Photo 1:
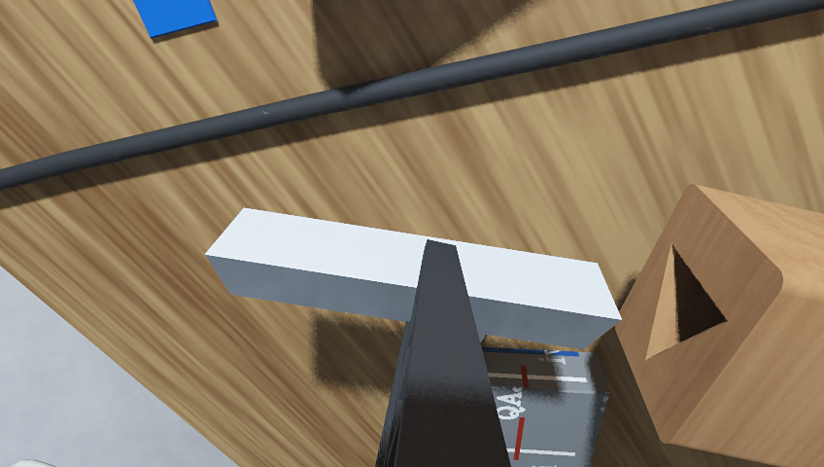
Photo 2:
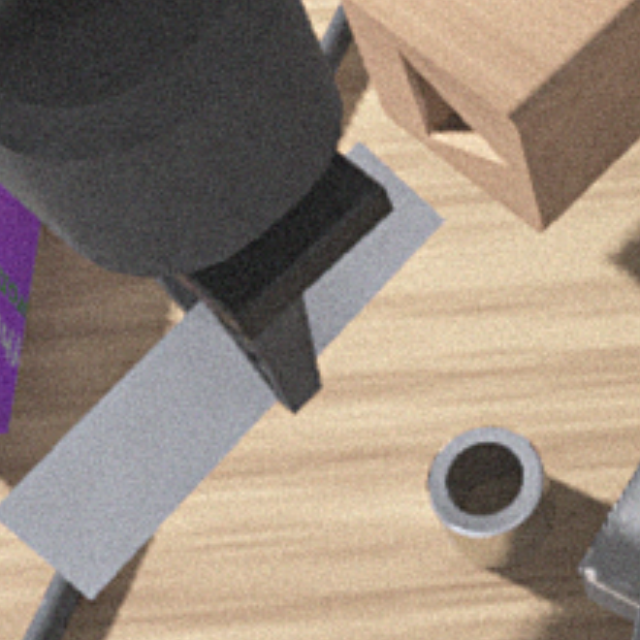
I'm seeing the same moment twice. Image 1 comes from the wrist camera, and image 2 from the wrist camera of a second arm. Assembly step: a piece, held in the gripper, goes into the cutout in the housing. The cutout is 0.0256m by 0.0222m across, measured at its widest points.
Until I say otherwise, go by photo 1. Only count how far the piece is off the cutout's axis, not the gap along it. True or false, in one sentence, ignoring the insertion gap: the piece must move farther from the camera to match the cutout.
False, it must not move farther from the camera.
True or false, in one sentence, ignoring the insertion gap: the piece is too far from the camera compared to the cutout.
True, it is too far from the camera.
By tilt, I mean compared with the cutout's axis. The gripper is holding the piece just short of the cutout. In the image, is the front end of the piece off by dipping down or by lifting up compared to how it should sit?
up
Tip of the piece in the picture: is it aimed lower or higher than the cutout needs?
higher
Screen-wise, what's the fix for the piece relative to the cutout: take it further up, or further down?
Take it further up on the screen.
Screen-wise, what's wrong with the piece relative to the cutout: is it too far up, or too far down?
It's too far down on the screen.
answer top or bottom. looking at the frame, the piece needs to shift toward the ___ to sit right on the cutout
top
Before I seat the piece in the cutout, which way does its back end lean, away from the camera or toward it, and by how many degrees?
Away from the camera, by 2 degrees.
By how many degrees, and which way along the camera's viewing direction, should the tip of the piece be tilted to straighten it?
2° away from the camera
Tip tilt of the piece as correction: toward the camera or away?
As correction, the tip should be tilted 2° away from the camera.
